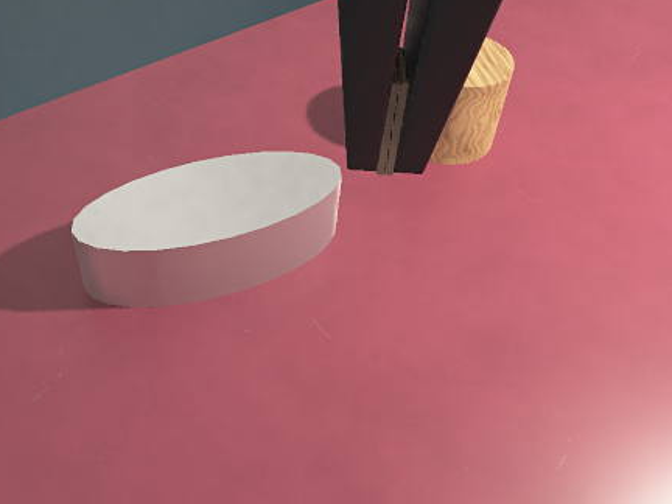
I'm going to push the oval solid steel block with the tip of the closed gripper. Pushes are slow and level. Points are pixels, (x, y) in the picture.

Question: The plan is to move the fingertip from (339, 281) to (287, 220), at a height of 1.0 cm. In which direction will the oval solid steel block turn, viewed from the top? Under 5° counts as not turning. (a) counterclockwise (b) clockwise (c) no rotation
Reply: a
